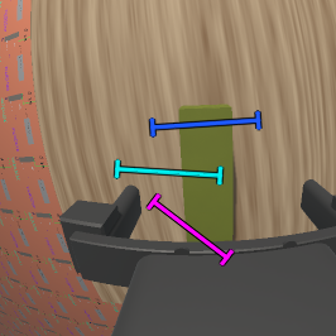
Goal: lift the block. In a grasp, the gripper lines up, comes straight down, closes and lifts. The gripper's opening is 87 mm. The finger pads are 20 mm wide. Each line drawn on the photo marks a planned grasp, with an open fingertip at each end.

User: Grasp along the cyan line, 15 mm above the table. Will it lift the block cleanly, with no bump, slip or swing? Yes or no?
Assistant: No
